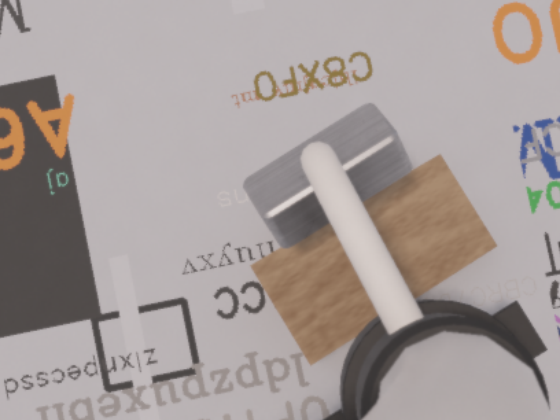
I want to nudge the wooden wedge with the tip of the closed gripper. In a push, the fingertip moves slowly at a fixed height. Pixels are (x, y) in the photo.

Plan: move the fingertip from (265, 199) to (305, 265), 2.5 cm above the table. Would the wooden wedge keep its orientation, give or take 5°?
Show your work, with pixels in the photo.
In the photo, it goes mostly down.
The center of mass is at (349, 272).
The push's line passes left of the center of mass.
Pushing down, left of the center of mass, turns it counterclockwise.
Answer: No.
